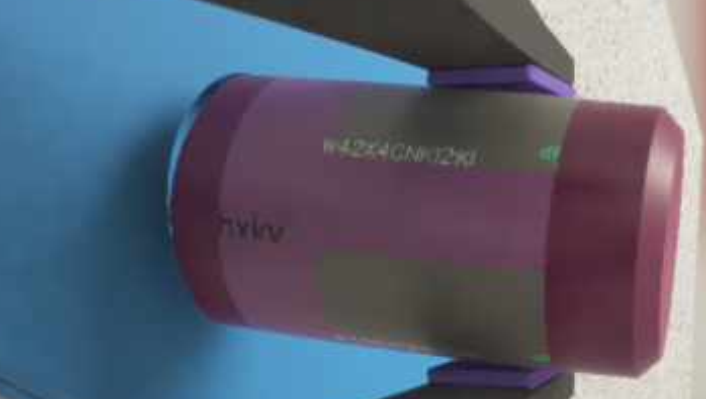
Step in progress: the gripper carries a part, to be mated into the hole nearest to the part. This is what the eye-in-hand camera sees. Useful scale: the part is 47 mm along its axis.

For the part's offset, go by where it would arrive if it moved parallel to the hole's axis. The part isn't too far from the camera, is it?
No, it isn't.

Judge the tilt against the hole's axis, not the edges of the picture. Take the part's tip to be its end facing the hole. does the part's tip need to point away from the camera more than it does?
yes

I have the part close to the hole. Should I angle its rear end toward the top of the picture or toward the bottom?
Top

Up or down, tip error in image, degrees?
Up 6°

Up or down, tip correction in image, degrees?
Down 6°
